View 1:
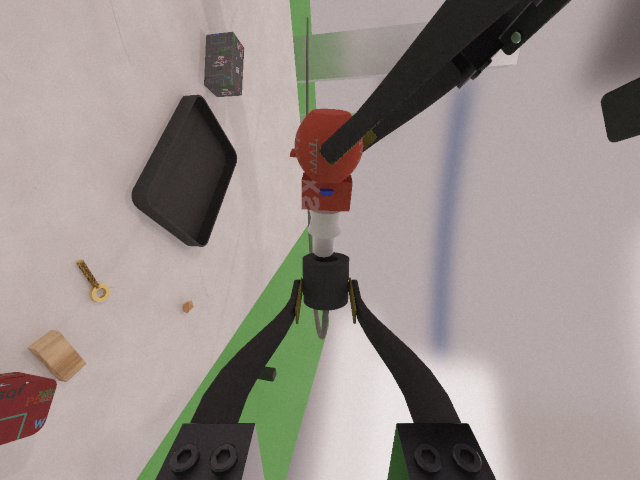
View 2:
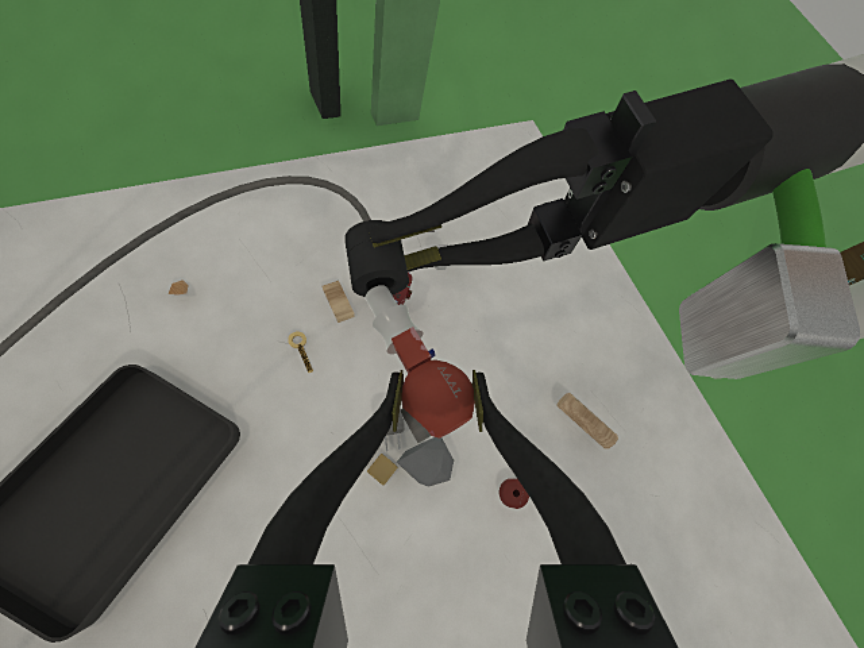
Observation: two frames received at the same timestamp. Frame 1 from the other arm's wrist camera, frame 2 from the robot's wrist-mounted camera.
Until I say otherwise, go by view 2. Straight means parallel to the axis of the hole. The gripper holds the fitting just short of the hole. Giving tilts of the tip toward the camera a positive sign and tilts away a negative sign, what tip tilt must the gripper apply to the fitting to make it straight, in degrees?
+4°

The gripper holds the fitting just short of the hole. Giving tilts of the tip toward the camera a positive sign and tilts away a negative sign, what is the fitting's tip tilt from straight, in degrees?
-4°

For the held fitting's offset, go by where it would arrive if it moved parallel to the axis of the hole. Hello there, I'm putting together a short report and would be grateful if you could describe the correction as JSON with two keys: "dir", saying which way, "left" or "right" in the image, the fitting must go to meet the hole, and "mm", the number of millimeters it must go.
{"dir": "right", "mm": 2.7}

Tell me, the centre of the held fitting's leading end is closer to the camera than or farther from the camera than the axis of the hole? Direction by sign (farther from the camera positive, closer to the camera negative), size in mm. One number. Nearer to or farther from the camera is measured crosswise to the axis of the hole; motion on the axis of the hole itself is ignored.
1.5

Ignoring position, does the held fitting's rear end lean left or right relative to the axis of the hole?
right

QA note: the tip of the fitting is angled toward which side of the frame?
Left
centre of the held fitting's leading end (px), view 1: (323, 251)
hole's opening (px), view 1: (325, 258)
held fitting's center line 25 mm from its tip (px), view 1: (325, 208)
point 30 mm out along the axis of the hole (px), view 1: (325, 199)
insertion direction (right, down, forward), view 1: [0.00, 0.96, 0.29]
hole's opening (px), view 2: (381, 284)
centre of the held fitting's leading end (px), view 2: (376, 293)
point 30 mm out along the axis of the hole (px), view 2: (392, 350)
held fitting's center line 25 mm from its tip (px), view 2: (403, 340)
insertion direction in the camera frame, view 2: [-0.20, -0.94, 0.28]
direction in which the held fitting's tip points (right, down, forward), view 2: [-0.50, -0.81, 0.30]
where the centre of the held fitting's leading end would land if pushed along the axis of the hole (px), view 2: (375, 287)
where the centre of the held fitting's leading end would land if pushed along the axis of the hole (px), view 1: (323, 256)
